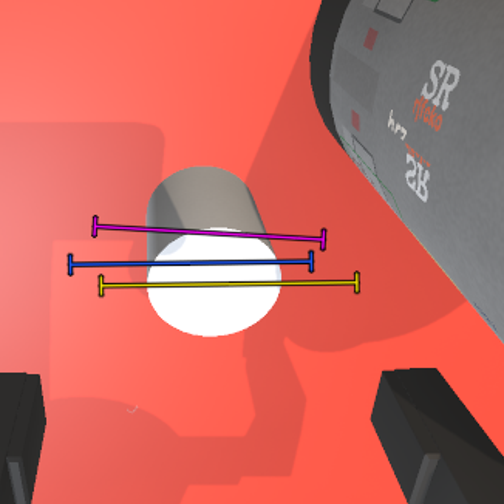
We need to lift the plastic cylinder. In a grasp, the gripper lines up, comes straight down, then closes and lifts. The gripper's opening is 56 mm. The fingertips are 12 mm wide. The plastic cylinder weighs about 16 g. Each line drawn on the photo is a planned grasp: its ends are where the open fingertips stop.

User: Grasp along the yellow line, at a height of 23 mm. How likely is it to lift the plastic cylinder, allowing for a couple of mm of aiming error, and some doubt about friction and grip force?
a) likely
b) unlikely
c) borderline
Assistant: a
